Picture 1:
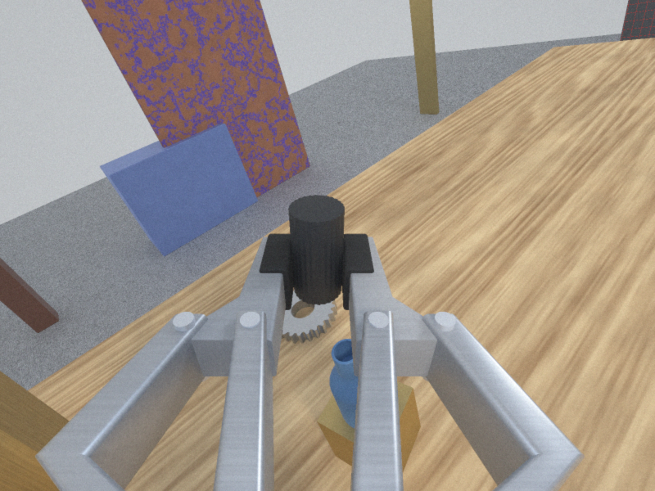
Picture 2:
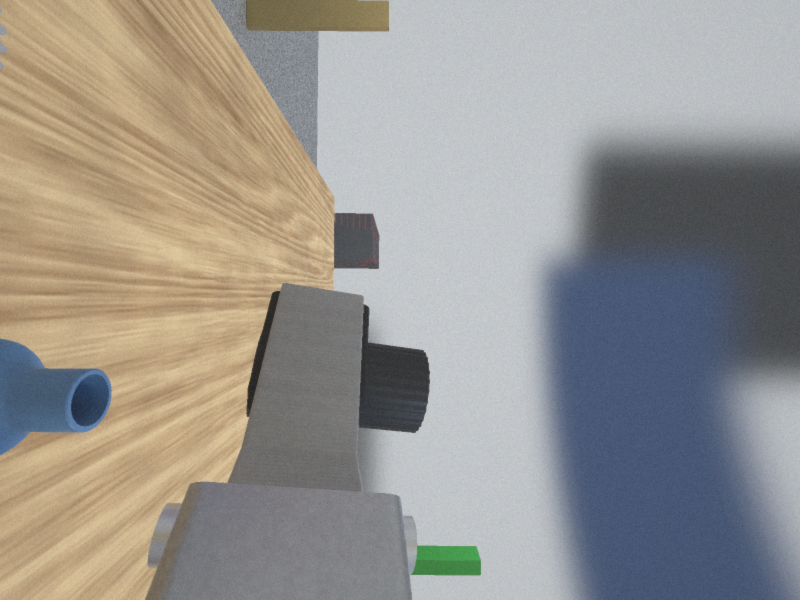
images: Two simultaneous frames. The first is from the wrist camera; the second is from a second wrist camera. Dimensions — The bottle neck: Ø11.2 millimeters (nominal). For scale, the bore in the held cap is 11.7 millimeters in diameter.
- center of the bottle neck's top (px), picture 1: [345, 350]
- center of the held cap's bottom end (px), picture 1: [318, 287]
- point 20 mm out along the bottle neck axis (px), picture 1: [332, 315]
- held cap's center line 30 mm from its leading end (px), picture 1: [316, 209]
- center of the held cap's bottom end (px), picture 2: [256, 371]
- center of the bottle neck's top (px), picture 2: [91, 399]
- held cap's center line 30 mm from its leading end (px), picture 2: [413, 389]
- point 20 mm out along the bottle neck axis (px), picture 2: [201, 400]
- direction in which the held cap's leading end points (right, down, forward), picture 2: [-0.97, -0.16, -0.20]
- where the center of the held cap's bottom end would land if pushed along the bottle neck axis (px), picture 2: [95, 370]
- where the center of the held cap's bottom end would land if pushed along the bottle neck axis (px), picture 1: [338, 341]
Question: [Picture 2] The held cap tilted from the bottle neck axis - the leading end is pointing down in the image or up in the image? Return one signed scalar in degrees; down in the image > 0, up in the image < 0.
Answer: -6
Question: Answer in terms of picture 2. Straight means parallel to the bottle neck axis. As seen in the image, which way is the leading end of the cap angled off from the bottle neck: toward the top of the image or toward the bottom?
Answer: top
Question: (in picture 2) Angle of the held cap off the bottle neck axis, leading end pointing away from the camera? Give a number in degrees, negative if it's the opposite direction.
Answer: -13
